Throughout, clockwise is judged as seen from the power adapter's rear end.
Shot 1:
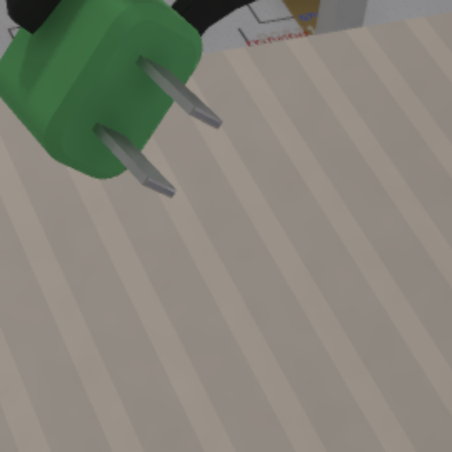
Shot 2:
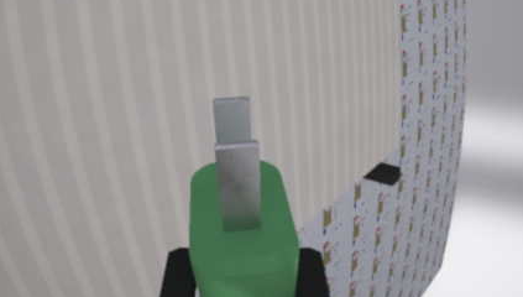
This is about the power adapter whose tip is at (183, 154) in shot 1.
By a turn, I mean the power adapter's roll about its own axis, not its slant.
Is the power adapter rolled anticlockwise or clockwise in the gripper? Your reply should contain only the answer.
clockwise
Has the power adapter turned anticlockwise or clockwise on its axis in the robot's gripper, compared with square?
clockwise
